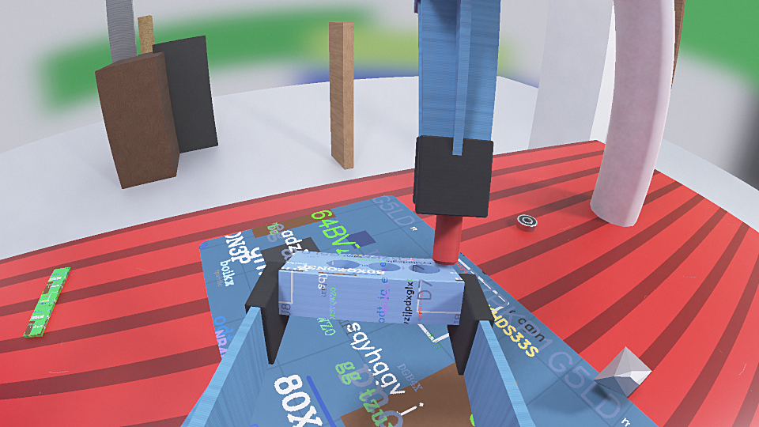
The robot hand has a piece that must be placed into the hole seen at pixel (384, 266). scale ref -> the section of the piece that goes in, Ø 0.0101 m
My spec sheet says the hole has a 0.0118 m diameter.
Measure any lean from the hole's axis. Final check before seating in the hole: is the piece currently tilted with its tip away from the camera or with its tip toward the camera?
It is tilted with its tip 6° toward the camera.
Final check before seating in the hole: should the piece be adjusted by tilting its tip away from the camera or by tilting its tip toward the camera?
It should be adjusted by tilting its tip 6° away from the camera.
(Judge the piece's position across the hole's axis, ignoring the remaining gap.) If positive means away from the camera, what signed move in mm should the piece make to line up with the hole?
-7.4 mm
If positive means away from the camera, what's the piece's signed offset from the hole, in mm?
+7.4 mm
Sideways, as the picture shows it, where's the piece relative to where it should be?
Too far right
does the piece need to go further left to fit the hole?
yes
